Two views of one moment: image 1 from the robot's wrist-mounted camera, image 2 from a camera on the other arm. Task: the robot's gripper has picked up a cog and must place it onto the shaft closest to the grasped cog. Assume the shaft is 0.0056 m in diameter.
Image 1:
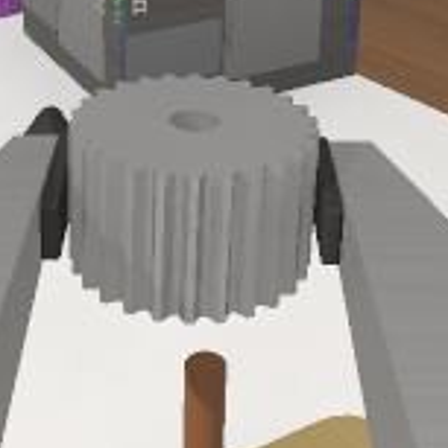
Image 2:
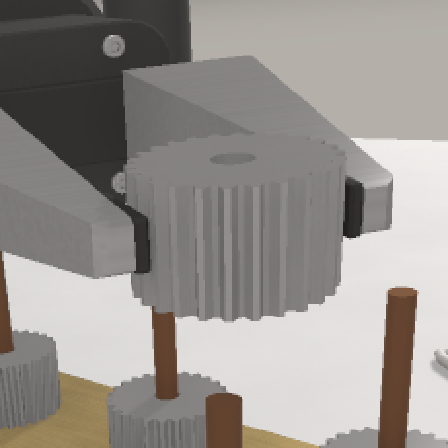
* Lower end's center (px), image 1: (189, 251)
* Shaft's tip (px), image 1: (205, 365)
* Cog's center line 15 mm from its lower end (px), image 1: (193, 142)
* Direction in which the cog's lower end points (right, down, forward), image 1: [-0.04, 0.96, 0.28]
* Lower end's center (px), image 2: (234, 282)
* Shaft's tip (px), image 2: (223, 400)
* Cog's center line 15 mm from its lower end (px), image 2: (233, 179)
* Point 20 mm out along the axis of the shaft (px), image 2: (221, 274)
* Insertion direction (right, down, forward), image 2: [0.08, 0.90, 0.44]
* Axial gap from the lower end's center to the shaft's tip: 18.1 mm
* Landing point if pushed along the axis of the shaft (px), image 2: (235, 395)
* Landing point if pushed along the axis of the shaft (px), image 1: (187, 370)
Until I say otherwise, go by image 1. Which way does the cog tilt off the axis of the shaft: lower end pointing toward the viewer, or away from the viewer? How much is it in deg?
Toward, 3°
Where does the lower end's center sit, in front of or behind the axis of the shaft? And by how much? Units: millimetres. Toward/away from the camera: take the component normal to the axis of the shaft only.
In front, 1.0 mm
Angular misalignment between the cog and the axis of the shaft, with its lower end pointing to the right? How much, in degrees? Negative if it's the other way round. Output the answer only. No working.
-1
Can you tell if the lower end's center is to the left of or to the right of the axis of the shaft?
Left
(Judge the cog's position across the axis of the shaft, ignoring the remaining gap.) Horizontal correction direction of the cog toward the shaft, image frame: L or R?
R
